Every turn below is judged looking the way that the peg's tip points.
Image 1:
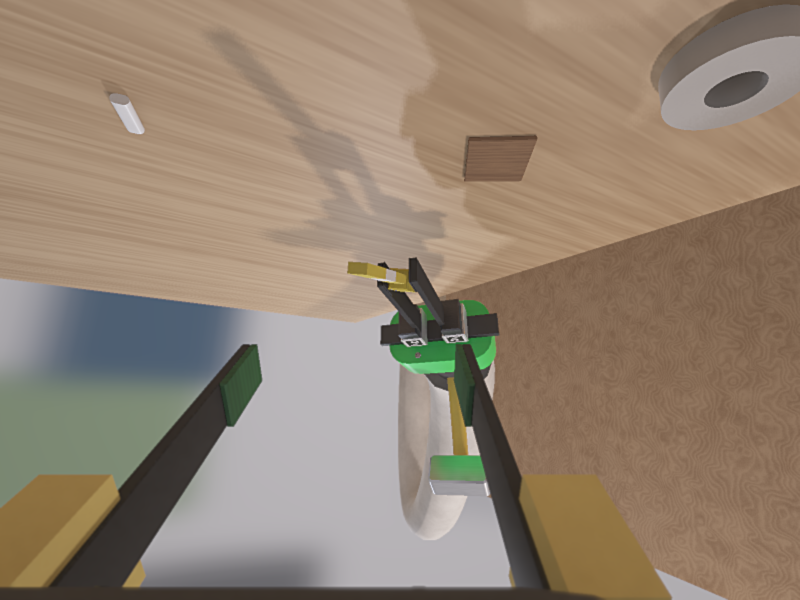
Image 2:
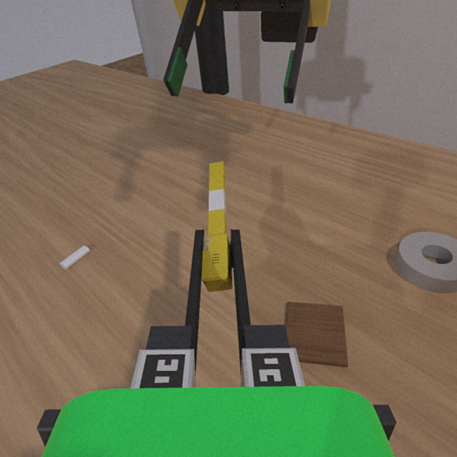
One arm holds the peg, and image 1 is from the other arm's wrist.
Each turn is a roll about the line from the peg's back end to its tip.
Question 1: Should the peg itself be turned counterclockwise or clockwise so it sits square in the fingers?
clockwise
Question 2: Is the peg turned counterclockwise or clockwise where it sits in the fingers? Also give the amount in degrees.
12 degrees counterclockwise
